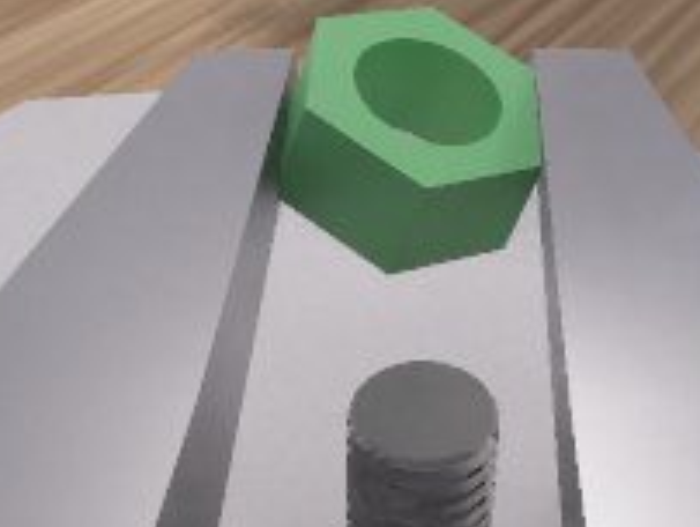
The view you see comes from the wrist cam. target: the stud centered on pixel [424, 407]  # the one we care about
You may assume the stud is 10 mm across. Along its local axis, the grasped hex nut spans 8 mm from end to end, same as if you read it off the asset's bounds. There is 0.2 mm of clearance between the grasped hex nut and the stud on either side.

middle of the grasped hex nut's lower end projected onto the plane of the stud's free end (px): (389, 282)
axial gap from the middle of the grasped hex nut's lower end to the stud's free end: 8.9 mm
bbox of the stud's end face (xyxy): [350, 358, 498, 462]
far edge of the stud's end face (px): (425, 358)
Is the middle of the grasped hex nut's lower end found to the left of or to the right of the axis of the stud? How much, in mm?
left, 2.7 mm
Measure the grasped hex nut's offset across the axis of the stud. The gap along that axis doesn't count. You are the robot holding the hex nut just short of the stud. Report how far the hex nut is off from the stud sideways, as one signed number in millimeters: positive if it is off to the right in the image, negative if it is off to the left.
-2.7 mm
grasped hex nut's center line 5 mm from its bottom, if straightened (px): (394, 116)
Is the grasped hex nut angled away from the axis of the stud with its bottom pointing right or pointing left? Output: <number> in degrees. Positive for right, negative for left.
-15
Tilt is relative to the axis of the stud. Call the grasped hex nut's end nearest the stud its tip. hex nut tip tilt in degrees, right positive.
-15
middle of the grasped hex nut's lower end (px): (392, 178)
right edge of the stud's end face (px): (498, 409)
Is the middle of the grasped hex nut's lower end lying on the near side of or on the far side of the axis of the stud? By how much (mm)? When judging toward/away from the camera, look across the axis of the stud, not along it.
far side, 12.9 mm
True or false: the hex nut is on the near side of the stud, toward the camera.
False
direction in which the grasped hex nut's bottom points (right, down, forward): [-0.31, 0.77, 0.56]
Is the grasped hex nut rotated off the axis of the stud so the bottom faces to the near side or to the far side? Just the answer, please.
far side
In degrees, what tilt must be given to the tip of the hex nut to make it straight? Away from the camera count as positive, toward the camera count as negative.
-11°
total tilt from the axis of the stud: 19 degrees
